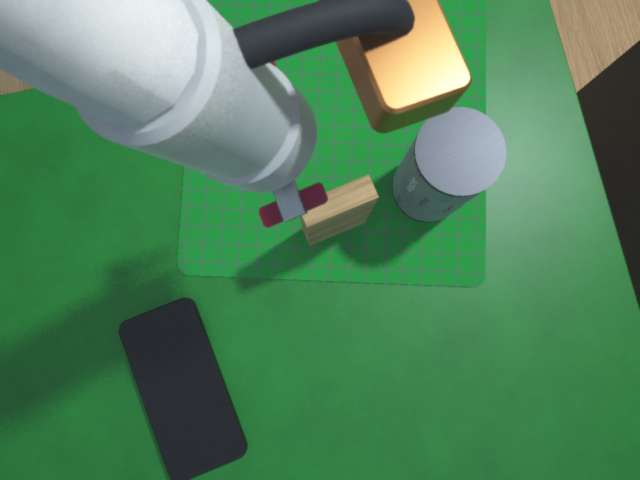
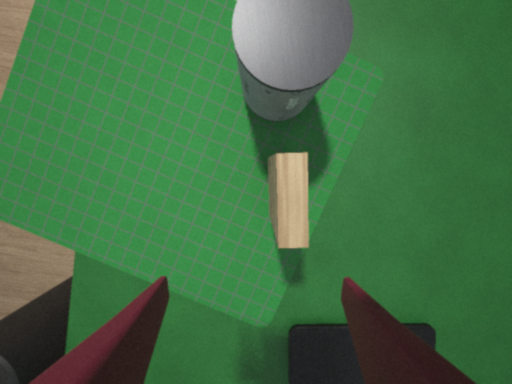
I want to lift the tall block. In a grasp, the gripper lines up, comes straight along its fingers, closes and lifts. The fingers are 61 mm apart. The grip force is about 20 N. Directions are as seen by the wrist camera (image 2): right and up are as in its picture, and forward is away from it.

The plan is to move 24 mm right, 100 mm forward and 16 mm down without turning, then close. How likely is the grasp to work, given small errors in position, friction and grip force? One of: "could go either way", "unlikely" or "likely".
unlikely

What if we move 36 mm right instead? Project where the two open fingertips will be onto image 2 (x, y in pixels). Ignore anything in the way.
(271, 287) and (445, 288)

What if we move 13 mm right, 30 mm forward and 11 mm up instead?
(216, 241) and (350, 242)
